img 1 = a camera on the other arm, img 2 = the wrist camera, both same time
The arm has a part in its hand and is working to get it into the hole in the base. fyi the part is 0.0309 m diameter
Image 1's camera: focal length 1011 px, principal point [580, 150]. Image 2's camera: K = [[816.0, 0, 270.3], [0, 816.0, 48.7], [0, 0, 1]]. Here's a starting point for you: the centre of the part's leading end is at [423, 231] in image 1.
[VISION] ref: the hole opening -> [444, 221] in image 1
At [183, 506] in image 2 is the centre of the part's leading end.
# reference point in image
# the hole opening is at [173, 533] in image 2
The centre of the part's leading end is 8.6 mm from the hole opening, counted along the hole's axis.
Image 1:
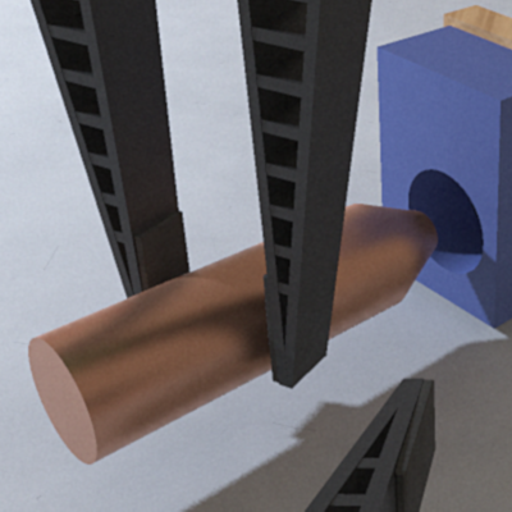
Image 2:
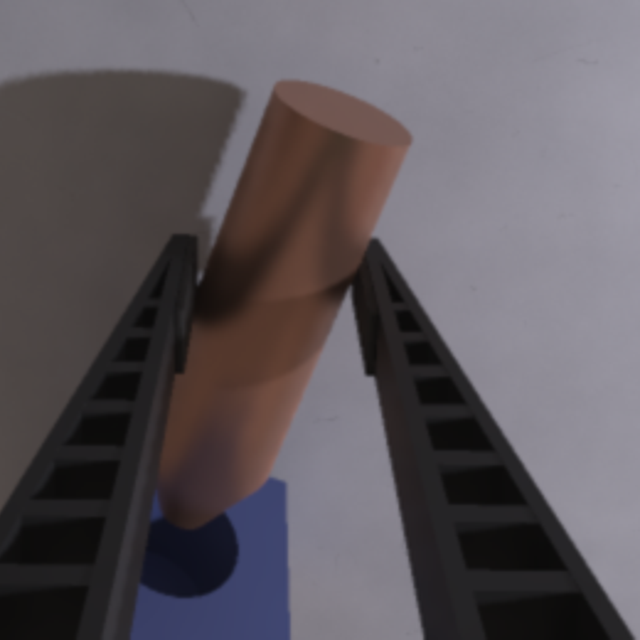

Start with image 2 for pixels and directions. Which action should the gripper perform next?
It's lined up and straight, so slide it straight in.
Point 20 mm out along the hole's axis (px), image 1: [392, 246]
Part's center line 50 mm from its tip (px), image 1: [276, 300]
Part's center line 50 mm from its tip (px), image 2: [254, 331]
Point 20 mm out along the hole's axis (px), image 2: [199, 467]
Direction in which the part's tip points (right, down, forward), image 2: [-0.34, 0.91, 0.23]
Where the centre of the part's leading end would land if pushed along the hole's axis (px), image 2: [172, 534]
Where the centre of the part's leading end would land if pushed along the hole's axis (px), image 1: [445, 221]
